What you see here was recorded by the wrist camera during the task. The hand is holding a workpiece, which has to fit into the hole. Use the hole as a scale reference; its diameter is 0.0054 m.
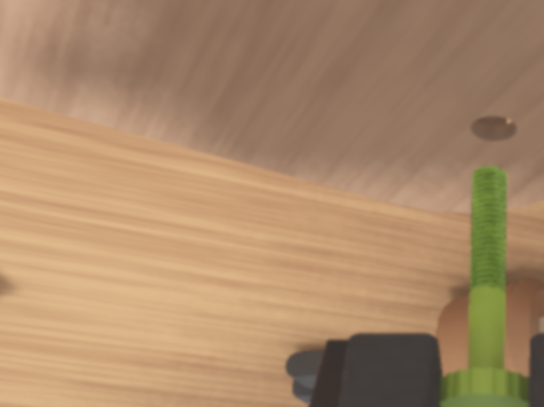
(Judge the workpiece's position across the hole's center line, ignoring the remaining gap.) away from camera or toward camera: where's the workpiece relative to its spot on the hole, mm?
toward camera, 2.9 mm
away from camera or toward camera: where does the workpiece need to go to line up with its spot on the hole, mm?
away from camera, 2.9 mm
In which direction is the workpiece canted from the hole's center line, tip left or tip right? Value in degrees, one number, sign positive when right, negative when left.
0
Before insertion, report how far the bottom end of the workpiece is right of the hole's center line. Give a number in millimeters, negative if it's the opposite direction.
-0.4
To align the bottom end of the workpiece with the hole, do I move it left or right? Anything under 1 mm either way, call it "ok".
ok
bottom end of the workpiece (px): [489, 174]
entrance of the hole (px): [493, 128]
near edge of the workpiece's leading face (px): [489, 164]
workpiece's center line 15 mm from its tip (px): [487, 299]
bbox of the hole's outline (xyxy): [470, 116, 516, 141]
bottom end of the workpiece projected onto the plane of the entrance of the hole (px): [490, 114]
